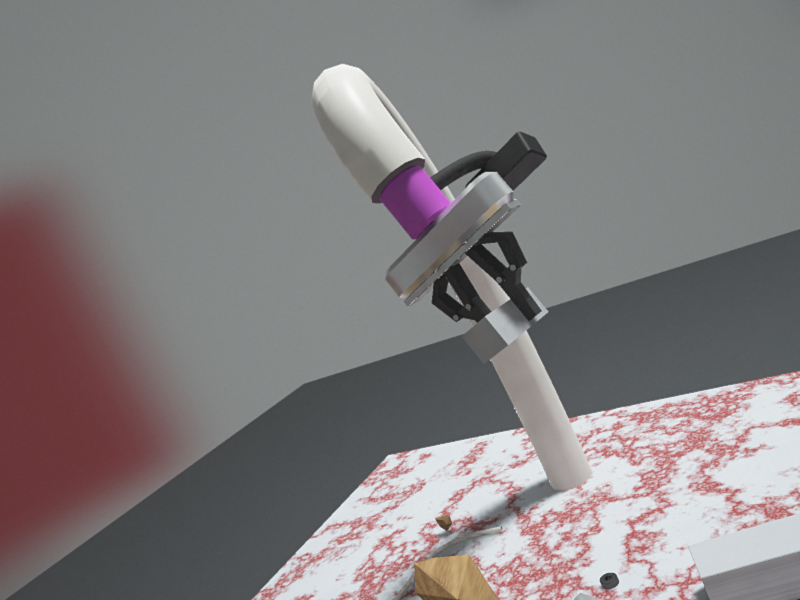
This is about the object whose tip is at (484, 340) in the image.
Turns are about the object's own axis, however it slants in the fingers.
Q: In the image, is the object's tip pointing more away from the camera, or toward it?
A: Toward

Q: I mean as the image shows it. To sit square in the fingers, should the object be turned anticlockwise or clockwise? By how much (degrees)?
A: 0 deg
